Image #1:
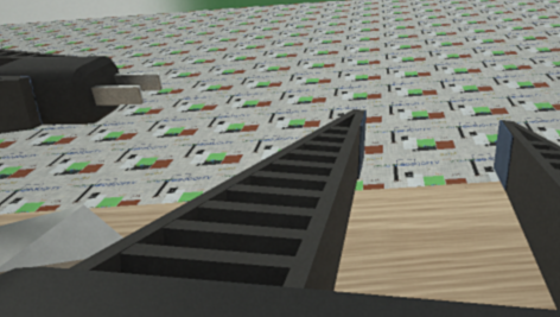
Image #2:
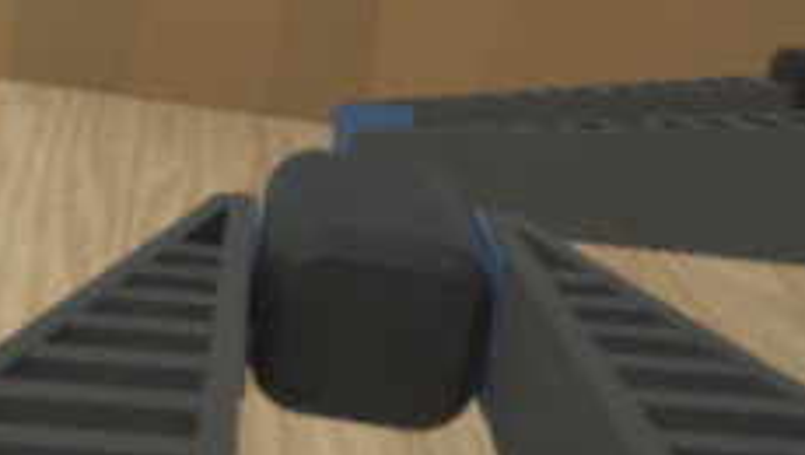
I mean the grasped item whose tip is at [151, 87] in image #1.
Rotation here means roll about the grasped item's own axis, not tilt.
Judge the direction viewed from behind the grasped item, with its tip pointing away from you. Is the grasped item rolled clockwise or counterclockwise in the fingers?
Clockwise

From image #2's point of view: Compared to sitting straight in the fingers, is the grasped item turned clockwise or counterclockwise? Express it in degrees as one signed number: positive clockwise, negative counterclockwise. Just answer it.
5.0

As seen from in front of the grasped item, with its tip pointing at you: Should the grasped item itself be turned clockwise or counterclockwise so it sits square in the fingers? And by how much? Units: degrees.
Clockwise, 5.0°

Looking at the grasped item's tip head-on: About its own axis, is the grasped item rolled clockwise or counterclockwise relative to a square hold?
Counterclockwise
